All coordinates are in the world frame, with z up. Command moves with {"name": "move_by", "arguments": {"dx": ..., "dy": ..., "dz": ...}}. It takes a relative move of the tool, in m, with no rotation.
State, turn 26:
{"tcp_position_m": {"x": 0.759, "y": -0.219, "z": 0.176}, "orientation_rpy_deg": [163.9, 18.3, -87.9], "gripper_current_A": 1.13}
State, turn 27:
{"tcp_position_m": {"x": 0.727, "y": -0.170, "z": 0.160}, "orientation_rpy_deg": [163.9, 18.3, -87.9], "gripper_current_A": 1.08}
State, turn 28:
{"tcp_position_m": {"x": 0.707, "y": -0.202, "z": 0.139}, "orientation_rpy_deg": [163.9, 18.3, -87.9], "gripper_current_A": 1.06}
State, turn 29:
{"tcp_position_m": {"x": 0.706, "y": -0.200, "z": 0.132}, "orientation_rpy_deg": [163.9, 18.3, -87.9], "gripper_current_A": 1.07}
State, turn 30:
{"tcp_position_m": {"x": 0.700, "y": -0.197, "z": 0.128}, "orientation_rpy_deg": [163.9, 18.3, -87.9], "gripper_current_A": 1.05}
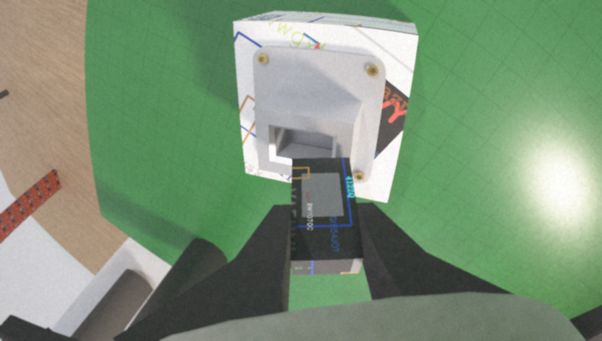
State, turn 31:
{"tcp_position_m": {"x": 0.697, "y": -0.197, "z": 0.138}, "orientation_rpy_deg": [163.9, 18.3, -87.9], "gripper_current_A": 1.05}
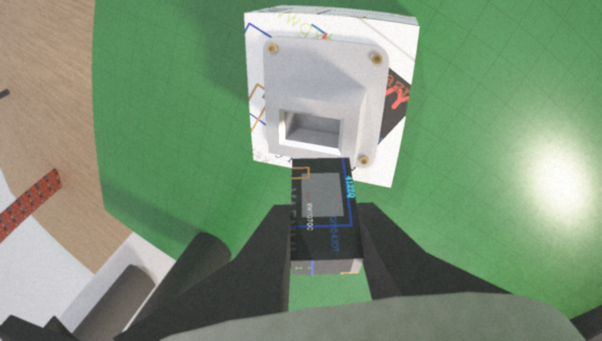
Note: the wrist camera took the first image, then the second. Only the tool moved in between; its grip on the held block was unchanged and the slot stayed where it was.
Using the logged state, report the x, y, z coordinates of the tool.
{"x": 0.697, "y": -0.197, "z": 0.138}
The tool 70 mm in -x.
{"name": "move_by", "arguments": {"dx": -0.070, "dy": 0.000, "dz": 0.000}}
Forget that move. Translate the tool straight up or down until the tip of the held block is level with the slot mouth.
{"name": "move_by", "arguments": {"dx": 0.000, "dy": 0.000, "dz": -0.016}}
